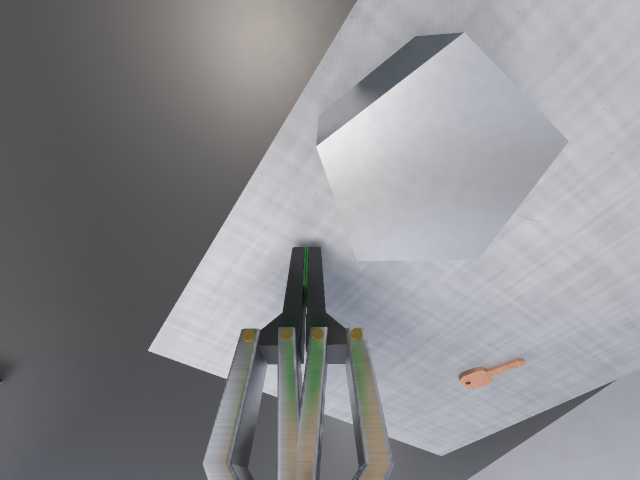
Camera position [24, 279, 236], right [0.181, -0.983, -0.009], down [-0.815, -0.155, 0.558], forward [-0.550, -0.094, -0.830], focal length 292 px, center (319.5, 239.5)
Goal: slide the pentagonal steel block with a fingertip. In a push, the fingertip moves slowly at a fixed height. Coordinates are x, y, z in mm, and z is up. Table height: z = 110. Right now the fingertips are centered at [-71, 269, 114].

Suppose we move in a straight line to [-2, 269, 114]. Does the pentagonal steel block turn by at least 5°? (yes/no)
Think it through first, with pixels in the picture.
The push goes from [307, 260] to [334, 126].
In the picture, it goes mostly up.
The center of mass is at [414, 158]. Projected to the push's height, it's at [403, 144].
The push's line passes left of the center of mass.
Pushing up, left of the center of mass, turns it clockwise.
Answer: yes
